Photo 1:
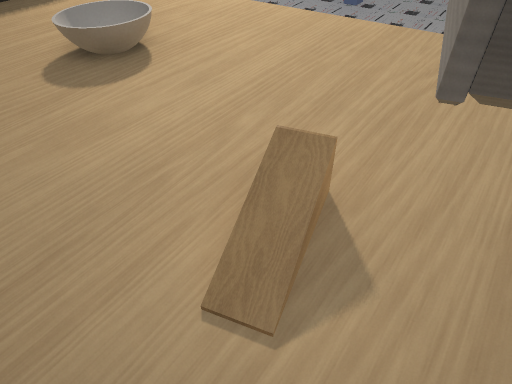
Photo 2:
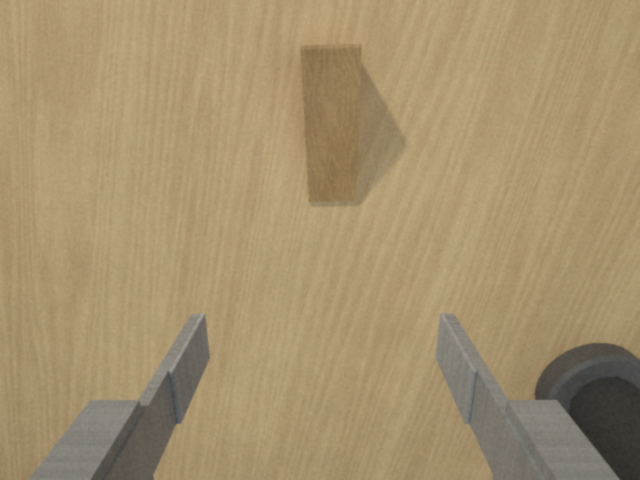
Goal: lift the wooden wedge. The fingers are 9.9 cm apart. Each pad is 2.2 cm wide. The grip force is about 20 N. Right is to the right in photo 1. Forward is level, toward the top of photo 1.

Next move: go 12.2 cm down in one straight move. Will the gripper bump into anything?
No.
